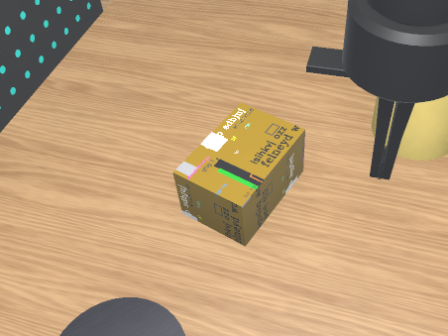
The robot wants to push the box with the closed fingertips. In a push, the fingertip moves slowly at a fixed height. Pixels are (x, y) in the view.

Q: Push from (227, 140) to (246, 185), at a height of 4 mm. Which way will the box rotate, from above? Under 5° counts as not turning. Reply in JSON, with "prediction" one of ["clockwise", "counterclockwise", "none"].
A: {"prediction": "clockwise"}
